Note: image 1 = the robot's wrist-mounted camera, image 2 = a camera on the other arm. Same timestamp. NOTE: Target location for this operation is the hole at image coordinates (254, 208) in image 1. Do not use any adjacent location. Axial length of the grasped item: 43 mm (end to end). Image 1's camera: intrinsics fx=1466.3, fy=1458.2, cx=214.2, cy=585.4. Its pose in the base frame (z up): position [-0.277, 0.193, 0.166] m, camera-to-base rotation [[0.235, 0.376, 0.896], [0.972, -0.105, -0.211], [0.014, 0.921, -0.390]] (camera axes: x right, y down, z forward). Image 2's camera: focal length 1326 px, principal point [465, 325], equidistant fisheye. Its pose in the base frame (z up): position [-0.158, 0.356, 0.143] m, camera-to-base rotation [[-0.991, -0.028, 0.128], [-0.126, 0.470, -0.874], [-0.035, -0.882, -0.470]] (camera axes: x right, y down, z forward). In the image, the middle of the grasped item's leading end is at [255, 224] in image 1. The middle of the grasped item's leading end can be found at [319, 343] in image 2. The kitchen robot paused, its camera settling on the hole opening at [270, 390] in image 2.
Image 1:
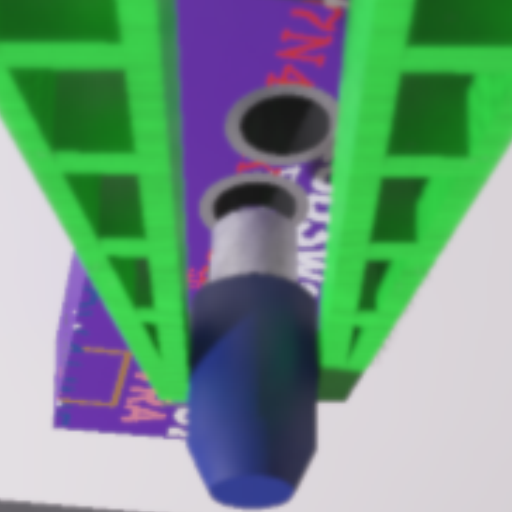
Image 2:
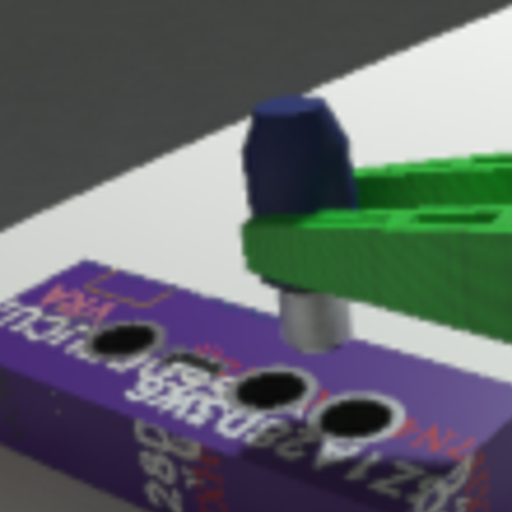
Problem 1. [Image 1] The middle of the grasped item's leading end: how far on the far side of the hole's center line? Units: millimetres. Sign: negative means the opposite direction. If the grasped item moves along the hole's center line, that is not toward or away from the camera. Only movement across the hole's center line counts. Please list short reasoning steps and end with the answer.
Image 1: tip at [255, 224], hole at [254, 208]
Image 2: tip at [319, 343], hole at [270, 390]
Let g be the gap along the axis, d the offset away from image 1's camera, and s the offset to the right in image 1
s ≈ 0.1 mm
In image 1 it looks 2.3 mm out along the axis: 0.79 g + 0.61 d = 2.3
In image 2 it looks 9.6 mm across the axis (right is positive): -0.87 d - 0.49 s = 9.6
Solving: g = 11.5 mm, d = -11.1 mm
Answer: -11.1
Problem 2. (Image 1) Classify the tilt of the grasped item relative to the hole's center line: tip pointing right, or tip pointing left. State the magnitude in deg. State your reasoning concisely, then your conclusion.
Tip at [255, 224]
30 mm back along its center line: [252, 406]
If it were straight, that would be at [261, 401]
The difference has a component of 8.5 px left
At about 7.17 px/mm, that's 8.5 / 7.17 = 1.2 mm
Its tail end leans asin(1.2 / 30) = 2° that way, so its tip points right
Answer: Right, 2 degrees
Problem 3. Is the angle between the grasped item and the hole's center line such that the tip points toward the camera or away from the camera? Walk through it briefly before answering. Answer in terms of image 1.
If it were straight, the grasped item would be seen about 53° from end-on
It's seen about 56° from end-on
Its tail end leans 56 - 53 = 3° away from the camera, so its tip points toward the camera
Answer: Toward
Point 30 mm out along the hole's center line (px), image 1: [259, 372]
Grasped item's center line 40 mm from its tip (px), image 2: [292, 123]
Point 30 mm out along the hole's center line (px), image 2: [252, 240]
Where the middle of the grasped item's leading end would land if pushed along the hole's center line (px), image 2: [325, 398]
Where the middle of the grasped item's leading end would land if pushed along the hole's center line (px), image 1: [253, 162]
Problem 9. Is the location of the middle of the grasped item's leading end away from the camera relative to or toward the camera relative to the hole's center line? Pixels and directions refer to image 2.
Toward
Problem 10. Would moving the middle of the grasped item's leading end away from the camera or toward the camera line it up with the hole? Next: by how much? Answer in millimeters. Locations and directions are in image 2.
Away, 5.2 mm
